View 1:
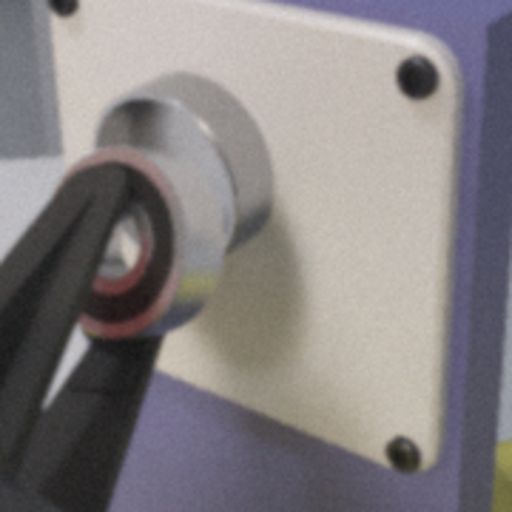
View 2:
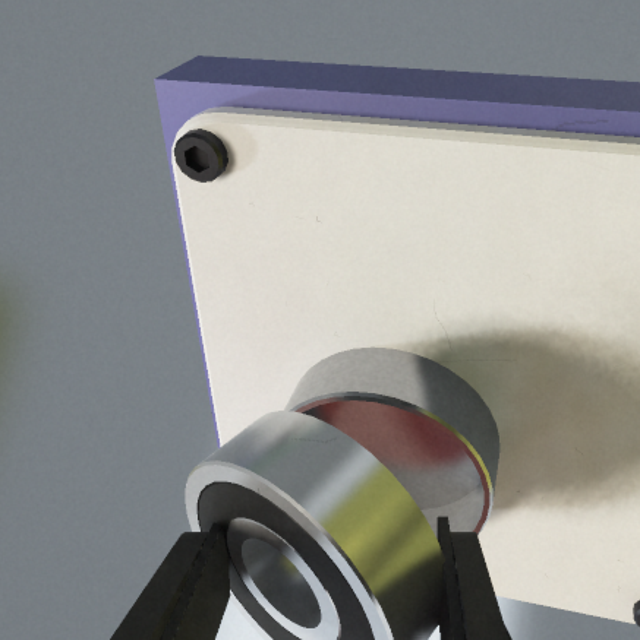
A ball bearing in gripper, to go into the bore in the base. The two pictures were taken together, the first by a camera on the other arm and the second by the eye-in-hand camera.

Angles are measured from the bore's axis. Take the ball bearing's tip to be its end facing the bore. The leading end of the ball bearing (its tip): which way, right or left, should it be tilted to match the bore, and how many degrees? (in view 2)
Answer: Left, 23°

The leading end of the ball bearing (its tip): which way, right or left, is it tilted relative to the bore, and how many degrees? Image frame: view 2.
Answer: Right, 23°

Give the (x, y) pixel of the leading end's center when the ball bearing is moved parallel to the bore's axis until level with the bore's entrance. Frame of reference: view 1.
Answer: [217, 202]

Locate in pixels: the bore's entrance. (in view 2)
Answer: [375, 484]

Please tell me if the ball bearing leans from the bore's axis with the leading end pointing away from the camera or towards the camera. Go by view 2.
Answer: Towards

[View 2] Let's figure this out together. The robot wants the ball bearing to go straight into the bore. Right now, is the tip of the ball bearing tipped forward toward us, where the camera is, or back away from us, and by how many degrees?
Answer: Forward toward us, 6 degrees.

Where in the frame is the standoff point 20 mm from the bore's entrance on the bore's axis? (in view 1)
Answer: [83, 227]

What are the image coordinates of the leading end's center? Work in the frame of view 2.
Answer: [338, 523]

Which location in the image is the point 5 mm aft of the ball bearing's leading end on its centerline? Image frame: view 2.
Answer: [308, 554]

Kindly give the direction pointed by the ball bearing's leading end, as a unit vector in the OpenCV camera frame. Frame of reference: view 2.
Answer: [0.60, -0.42, 0.69]

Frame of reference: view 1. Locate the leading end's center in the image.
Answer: [148, 242]

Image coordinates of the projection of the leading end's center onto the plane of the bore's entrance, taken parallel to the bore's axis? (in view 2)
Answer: [376, 419]

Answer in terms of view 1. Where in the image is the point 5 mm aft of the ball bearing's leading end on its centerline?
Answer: [129, 243]

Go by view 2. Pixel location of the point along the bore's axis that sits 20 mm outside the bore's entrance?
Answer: [335, 608]

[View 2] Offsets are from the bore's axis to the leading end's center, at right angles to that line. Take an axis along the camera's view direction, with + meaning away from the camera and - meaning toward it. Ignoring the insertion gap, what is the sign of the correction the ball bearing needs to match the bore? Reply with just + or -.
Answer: +

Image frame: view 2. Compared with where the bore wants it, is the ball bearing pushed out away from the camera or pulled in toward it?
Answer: Pulled in

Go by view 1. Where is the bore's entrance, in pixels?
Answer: [160, 183]

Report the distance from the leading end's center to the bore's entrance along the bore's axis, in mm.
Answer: 17.8

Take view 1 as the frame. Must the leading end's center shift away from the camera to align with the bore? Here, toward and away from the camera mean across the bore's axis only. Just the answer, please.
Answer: Yes
